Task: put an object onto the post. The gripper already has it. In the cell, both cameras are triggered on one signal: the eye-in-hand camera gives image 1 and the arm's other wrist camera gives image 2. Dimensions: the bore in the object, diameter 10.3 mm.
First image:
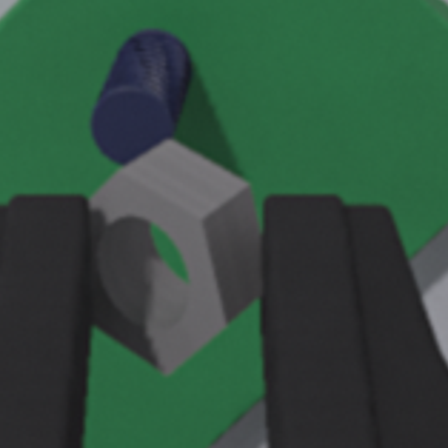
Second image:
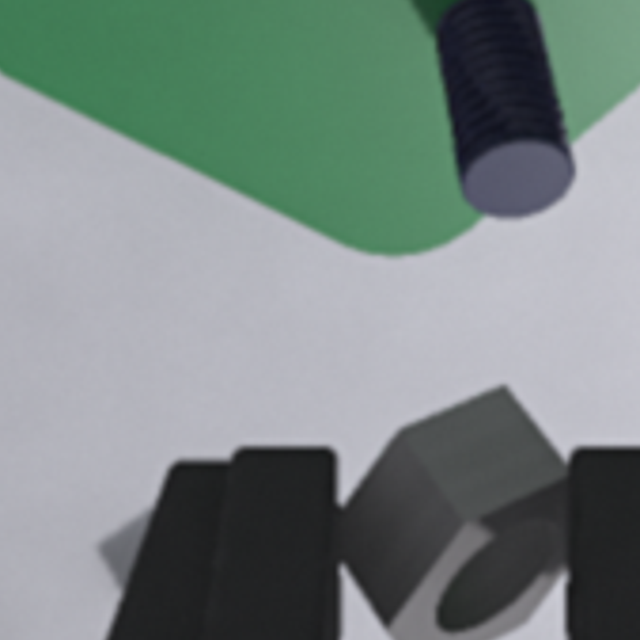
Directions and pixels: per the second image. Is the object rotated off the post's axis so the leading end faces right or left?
Left
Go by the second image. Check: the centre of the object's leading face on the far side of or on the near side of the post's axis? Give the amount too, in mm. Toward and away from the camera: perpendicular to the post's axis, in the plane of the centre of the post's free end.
Far side, 1 mm
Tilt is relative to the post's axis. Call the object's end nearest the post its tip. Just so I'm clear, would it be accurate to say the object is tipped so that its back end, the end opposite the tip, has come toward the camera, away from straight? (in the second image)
No
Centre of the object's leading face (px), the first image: x=194, y=234
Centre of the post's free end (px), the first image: x=131, y=128
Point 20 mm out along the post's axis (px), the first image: x=98, y=217
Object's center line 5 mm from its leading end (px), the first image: x=164, y=256
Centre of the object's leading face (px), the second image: x=429, y=481
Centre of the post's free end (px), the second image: x=518, y=181
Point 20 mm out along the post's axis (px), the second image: x=560, y=390
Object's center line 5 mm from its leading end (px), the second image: x=468, y=536
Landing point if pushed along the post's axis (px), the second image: x=394, y=208
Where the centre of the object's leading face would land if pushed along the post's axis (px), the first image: x=221, y=119
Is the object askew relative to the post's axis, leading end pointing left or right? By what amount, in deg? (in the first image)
Right, 26°
